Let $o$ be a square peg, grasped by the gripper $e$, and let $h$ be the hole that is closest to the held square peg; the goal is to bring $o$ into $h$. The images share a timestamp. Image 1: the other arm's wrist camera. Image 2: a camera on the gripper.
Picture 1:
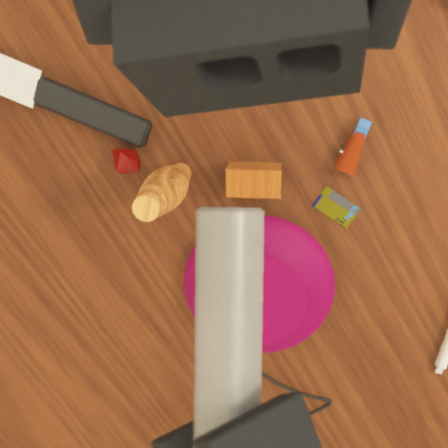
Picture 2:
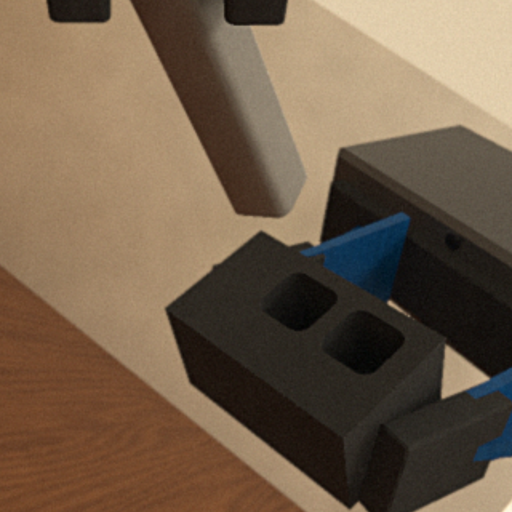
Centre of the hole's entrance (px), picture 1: [229, 73]
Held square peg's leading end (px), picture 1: [230, 207]
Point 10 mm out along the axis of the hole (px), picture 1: [232, 116]
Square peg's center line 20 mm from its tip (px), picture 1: [229, 297]
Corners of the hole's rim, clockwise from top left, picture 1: [190, 63], [254, 54], [264, 82], [207, 90]
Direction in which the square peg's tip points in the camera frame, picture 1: [0.02, -1.00, -0.04]
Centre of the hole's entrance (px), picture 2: [298, 301]
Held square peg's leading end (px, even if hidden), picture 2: [271, 195]
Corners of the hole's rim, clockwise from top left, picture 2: [253, 305], [296, 268], [344, 296], [300, 336]
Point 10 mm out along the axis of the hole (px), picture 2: [294, 269]
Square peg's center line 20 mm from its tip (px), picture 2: [236, 114]
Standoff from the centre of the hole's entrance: 30.2 mm
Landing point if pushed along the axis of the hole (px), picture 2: [287, 300]
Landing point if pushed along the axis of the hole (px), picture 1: [222, 77]

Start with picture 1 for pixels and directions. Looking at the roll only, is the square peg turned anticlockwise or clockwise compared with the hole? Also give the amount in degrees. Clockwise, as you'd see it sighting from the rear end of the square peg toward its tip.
Anticlockwise, 20°

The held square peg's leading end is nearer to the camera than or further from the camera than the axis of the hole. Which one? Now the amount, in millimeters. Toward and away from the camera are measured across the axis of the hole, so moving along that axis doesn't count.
Further, 1.7 mm

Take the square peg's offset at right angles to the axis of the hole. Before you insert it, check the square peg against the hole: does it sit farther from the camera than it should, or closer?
Farther

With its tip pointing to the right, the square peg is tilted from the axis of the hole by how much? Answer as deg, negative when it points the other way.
4

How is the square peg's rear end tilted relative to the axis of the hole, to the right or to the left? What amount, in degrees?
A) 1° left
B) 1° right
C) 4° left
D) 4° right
C

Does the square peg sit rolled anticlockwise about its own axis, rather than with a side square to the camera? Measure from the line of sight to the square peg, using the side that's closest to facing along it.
Yes

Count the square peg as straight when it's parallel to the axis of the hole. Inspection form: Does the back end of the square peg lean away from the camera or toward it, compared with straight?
The back end leans 10° away from the camera.

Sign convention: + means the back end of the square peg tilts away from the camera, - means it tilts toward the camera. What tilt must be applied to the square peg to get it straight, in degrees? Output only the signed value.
-10
